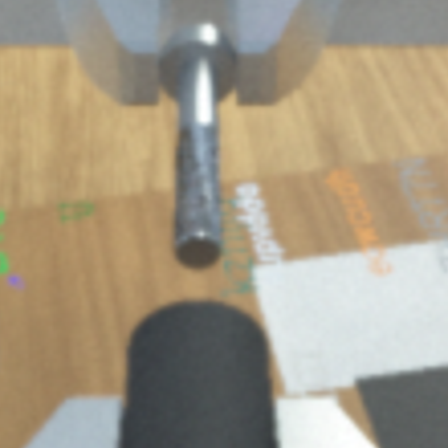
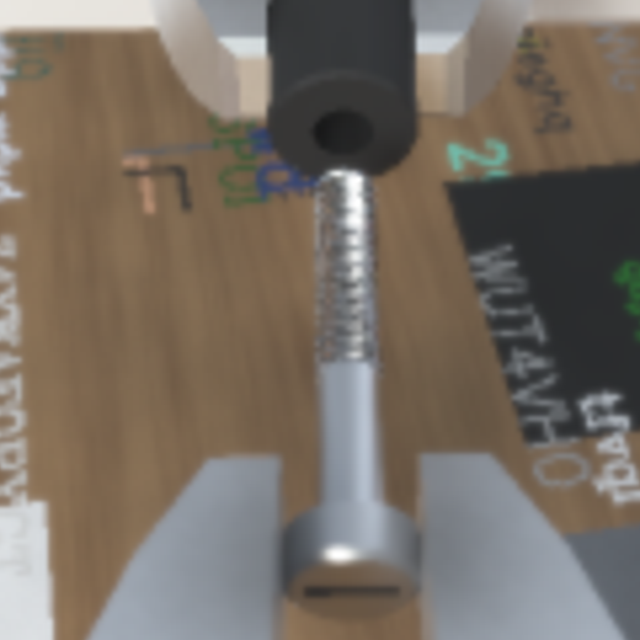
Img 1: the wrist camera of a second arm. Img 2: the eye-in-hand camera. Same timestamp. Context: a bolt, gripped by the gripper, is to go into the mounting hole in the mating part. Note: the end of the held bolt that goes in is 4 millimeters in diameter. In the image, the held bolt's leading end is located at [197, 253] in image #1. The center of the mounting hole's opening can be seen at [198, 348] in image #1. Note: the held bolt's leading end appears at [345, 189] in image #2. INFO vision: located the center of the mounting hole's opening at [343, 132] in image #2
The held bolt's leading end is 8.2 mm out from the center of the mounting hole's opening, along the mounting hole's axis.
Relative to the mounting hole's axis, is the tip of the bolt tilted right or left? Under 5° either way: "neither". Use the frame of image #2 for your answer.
neither
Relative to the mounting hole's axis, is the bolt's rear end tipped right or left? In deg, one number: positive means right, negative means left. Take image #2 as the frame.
0
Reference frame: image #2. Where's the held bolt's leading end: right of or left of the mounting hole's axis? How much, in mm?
right, 0.1 mm
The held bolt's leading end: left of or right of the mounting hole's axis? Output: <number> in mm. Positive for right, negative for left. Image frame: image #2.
+0.1
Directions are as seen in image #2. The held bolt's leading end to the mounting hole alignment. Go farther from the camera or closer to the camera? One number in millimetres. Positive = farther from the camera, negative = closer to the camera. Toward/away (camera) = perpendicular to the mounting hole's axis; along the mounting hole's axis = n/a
+2.6
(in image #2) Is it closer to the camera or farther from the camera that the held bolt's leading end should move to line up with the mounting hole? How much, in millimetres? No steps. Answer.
farther, 2.6 mm
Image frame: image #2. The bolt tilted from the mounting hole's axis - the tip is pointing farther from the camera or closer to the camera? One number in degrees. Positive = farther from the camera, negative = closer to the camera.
0
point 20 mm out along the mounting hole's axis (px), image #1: [198, 190]
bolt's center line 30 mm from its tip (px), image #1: [197, 59]
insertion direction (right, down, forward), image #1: [0.00, 0.70, -0.72]
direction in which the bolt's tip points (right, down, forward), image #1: [0.00, 0.70, -0.72]
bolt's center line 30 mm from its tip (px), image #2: [352, 587]
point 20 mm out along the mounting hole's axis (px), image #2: [347, 352]
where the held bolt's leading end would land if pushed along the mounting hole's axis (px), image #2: [343, 105]
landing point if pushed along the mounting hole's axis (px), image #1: [197, 323]
